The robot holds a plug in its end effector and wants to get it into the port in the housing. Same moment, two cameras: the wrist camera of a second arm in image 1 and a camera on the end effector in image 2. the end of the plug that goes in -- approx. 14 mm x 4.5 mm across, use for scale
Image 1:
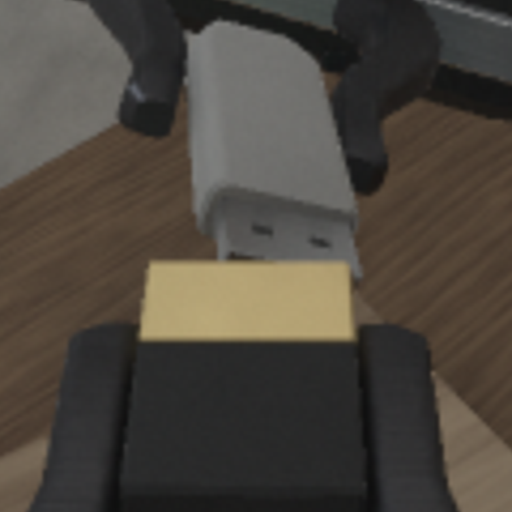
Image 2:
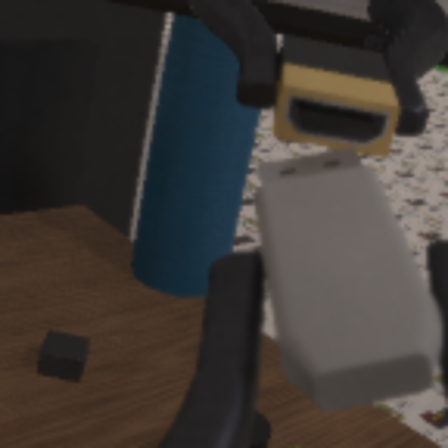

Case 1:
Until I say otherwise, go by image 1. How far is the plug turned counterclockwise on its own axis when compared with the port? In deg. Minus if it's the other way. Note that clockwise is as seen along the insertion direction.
19.8
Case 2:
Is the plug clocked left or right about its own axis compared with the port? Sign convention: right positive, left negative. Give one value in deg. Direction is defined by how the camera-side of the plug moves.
19.8
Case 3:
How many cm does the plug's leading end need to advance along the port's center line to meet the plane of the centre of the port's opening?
0.80 cm
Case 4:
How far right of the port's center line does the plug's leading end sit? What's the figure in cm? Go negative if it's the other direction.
0.36
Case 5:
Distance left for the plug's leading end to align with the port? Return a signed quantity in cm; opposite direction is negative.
0.36
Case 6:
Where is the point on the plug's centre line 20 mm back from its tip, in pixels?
(268, 165)
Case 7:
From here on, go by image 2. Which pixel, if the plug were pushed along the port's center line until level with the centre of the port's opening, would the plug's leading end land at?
(306, 145)
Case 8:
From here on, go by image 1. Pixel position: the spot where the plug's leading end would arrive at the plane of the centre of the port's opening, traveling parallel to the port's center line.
(289, 336)
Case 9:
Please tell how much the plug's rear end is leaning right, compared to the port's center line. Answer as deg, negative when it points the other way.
-6.2
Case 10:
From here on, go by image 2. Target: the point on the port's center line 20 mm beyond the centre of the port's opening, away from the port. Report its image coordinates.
(345, 181)
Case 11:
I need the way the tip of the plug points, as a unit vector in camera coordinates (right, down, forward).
[-0.18, -0.36, 0.91]
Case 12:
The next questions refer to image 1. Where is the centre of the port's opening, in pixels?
(250, 298)
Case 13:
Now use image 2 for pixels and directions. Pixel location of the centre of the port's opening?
(336, 122)
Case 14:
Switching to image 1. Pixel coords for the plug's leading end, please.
(288, 280)
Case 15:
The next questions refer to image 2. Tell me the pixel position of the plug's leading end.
(308, 168)
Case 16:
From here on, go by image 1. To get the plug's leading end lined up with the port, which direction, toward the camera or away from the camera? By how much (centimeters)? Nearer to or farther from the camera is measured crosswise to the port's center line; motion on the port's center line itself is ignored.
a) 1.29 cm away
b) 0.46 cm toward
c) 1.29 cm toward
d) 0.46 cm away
b
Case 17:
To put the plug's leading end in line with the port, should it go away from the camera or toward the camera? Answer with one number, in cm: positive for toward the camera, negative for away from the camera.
0.46
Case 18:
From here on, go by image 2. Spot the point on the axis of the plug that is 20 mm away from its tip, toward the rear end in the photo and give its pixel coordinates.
(329, 240)
